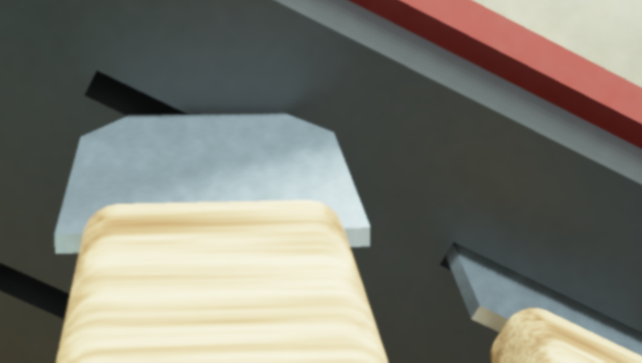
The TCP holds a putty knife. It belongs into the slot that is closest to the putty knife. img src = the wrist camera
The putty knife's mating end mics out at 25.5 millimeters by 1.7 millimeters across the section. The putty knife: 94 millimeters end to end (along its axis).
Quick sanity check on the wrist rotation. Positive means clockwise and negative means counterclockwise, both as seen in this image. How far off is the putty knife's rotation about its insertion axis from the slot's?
-27°
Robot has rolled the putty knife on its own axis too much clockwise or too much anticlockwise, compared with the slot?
anticlockwise
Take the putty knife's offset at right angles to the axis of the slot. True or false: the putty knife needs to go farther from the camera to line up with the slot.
True
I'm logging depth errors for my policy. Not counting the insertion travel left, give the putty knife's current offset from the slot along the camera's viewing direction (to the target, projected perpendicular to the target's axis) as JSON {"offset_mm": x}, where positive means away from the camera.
{"offset_mm": -2}
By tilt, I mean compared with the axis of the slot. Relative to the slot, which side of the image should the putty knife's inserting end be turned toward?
Right
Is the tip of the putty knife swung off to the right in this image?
No.
